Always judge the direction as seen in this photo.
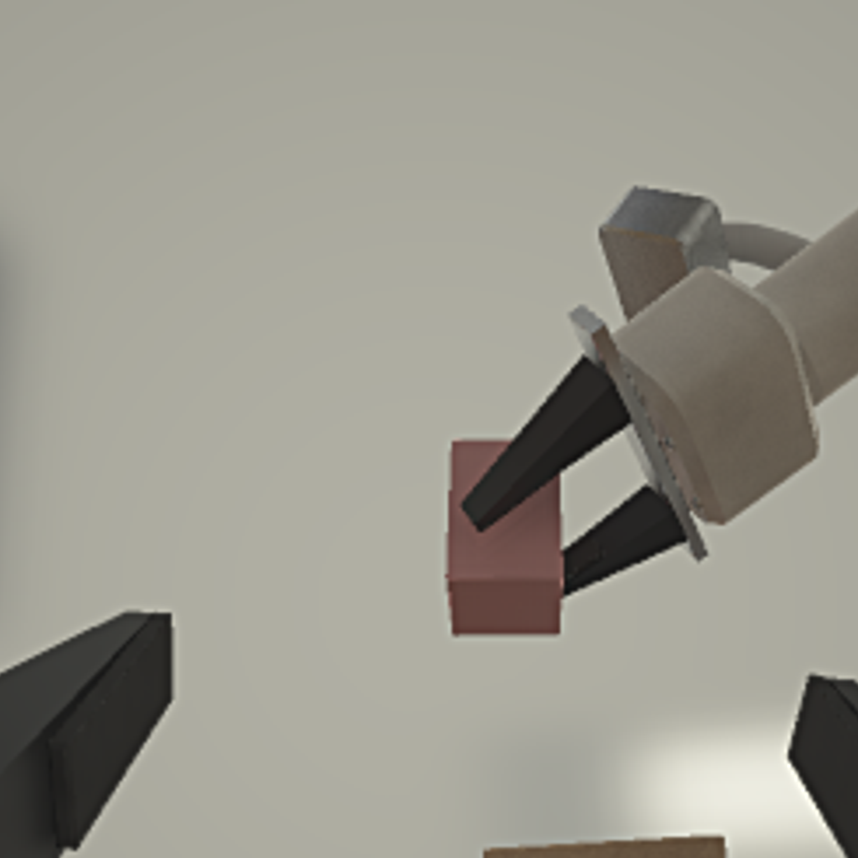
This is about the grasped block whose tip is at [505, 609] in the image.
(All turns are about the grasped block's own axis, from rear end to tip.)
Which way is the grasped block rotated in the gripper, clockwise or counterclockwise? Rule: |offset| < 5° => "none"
Clockwise
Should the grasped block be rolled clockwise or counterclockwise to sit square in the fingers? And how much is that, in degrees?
23.0° counterclockwise
